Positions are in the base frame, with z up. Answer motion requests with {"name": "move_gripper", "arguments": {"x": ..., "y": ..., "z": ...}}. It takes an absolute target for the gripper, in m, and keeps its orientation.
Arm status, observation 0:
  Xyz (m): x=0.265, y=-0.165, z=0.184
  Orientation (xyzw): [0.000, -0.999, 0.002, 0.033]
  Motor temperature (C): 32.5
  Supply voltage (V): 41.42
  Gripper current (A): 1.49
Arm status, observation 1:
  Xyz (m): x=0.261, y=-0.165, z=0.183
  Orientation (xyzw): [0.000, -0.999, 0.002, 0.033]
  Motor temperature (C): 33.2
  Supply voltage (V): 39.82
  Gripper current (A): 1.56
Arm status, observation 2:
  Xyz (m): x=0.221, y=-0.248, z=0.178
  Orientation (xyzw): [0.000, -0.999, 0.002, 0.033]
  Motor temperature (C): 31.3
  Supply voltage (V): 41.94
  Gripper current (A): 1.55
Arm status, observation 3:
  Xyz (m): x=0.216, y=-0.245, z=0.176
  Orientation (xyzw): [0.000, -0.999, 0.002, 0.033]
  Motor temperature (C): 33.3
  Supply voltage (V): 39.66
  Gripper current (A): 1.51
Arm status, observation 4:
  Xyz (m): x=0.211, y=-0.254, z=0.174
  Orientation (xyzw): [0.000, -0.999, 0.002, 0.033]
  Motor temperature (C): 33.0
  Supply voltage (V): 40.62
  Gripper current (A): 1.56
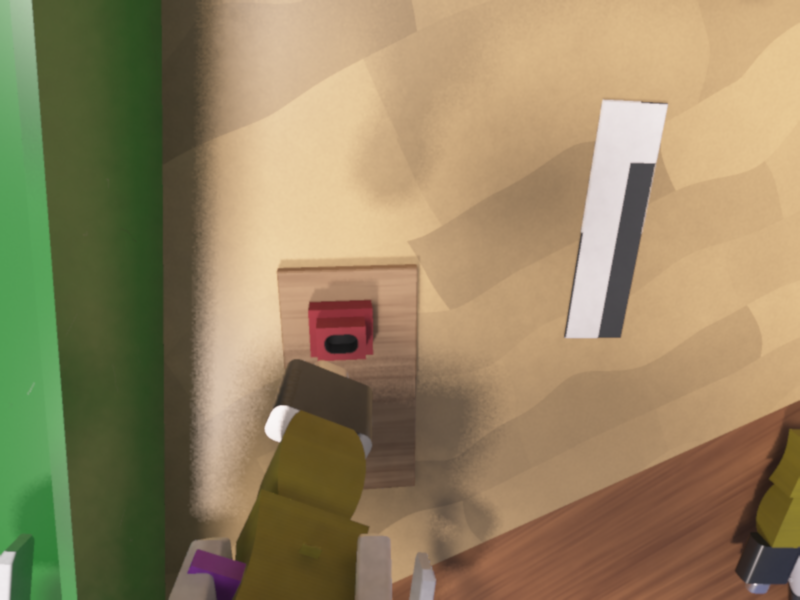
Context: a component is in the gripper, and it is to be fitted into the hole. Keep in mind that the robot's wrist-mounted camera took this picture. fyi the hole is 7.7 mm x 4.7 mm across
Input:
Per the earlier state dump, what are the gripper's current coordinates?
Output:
x=0.211, y=-0.254, z=0.174

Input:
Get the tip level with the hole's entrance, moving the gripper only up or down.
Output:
{"name": "move_gripper", "arguments": {"x": 0.211, "y": -0.254, "z": 0.149}}
